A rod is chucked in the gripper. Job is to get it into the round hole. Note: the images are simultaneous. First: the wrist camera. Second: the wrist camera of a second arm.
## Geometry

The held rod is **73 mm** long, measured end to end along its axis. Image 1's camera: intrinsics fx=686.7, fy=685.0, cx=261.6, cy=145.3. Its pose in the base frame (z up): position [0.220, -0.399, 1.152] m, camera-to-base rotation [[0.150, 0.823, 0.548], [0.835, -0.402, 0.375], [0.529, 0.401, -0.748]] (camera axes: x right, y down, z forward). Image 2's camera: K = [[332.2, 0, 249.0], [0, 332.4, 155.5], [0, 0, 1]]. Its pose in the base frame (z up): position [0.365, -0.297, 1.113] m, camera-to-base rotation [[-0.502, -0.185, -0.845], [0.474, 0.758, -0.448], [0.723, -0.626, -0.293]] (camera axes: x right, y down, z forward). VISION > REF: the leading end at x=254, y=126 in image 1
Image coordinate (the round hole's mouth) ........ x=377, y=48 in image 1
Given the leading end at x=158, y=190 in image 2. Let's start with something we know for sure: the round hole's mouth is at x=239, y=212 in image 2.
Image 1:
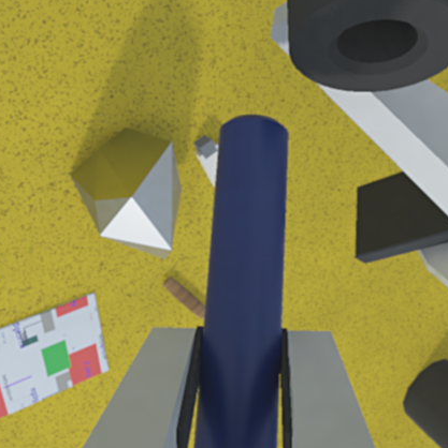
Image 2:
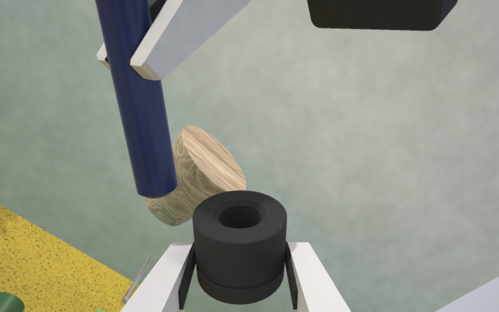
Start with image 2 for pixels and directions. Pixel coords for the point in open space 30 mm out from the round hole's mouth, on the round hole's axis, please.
x=238, y=123

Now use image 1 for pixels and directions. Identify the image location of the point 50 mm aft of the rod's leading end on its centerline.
x=237, y=412

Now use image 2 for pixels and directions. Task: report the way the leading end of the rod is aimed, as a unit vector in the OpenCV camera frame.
[0.06, 0.92, 0.38]

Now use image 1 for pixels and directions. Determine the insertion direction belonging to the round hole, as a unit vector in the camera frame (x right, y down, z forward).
[-0.01, -0.90, 0.43]

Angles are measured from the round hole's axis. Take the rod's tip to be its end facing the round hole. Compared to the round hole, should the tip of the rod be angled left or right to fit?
Left.

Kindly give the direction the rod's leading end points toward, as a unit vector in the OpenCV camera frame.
[0.05, -0.91, 0.40]

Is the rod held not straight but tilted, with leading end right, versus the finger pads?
Yes

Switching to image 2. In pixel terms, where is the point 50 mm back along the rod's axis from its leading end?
x=126, y=25

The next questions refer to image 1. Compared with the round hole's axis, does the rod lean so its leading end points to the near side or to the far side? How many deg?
Near side, 1°

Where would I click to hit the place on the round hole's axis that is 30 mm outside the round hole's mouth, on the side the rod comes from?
x=394, y=216

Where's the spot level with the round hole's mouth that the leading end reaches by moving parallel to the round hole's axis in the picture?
x=254, y=97

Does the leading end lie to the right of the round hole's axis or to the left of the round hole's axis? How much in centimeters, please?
Left, 2.25 cm

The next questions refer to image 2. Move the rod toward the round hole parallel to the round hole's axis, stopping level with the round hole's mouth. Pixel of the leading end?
x=160, y=206

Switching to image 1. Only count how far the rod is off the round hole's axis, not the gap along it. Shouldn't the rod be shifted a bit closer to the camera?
Yes

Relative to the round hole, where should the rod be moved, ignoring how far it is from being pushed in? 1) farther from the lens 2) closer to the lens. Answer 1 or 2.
2

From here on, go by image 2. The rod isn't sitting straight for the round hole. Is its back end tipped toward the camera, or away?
Away

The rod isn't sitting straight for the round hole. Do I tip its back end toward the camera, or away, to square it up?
Toward

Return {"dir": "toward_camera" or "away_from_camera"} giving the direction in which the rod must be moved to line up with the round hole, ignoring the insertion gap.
{"dir": "toward_camera"}

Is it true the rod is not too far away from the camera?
No
